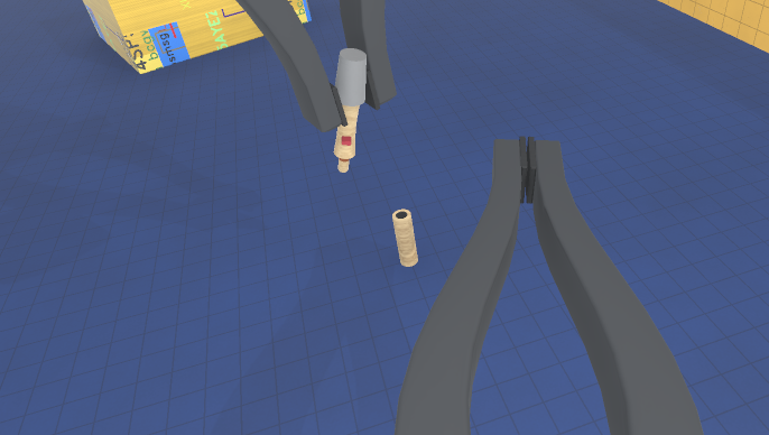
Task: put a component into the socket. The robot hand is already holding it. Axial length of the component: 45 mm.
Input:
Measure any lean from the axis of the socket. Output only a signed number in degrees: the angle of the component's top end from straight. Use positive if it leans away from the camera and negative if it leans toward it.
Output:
-8

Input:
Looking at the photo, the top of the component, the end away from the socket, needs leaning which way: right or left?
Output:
left

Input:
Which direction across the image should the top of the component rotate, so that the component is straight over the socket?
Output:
Left

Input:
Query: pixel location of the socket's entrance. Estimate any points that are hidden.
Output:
(401, 215)

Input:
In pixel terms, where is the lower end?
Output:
(343, 169)

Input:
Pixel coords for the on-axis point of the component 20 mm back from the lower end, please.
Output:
(347, 123)

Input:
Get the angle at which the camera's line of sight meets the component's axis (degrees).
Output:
51

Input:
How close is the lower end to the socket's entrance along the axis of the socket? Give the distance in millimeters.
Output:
22.0 mm

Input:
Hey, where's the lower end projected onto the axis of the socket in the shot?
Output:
(393, 166)

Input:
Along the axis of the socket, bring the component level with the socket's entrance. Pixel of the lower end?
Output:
(354, 218)
